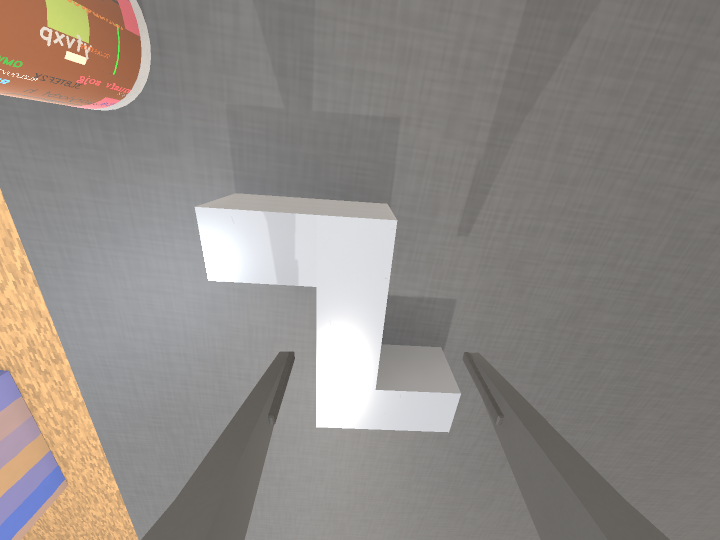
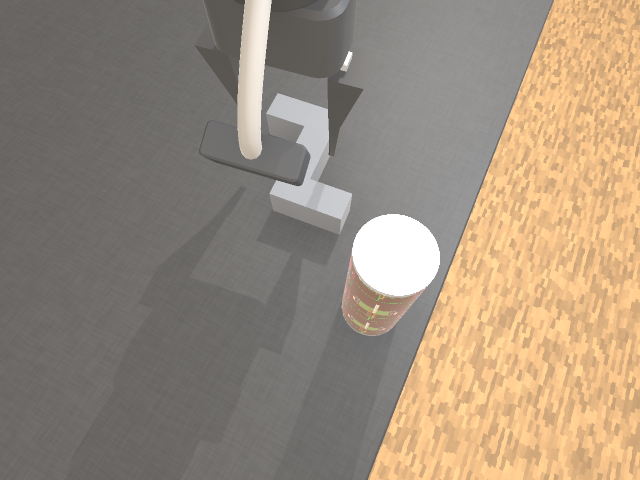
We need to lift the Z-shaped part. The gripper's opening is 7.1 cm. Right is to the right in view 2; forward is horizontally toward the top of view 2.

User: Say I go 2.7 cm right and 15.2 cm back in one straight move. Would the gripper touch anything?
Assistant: Yes.
